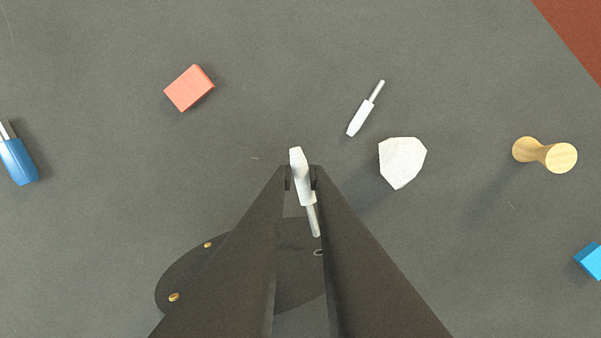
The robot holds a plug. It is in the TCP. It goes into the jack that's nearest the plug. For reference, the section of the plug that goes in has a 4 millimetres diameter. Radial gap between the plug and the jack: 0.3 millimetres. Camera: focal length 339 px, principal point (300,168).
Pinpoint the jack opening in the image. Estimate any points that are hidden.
(319,252)
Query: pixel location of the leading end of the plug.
(317,236)
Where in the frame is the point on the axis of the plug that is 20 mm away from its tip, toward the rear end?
(307,198)
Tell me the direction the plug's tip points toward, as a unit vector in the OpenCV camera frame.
[0.24, 0.95, 0.20]
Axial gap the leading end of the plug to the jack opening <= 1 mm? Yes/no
No
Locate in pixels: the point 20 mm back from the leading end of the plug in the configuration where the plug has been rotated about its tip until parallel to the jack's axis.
(309,198)
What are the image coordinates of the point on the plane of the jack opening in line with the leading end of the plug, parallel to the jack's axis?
(320,252)
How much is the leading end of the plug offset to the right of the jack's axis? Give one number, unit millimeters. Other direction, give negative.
0.2
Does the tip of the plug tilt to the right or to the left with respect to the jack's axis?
Right
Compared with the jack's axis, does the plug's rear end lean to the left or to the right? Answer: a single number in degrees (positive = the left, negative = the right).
3
